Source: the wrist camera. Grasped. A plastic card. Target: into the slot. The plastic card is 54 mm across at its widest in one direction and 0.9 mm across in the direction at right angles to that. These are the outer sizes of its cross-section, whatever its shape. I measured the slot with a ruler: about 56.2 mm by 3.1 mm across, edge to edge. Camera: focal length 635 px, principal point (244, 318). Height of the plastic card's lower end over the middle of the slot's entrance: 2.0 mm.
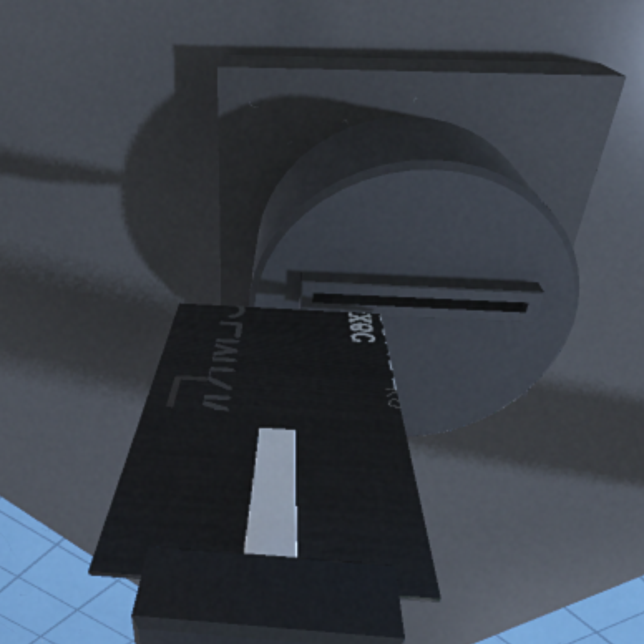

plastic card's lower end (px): (278, 309)
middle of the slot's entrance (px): (418, 302)
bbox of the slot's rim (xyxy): [312, 292, 528, 312]
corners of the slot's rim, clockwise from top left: (312, 292), (528, 302), (526, 312), (312, 302)
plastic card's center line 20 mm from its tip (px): (276, 350)
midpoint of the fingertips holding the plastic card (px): (275, 453)
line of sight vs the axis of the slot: 32°
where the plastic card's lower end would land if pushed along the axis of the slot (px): (279, 305)
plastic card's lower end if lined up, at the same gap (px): (420, 306)
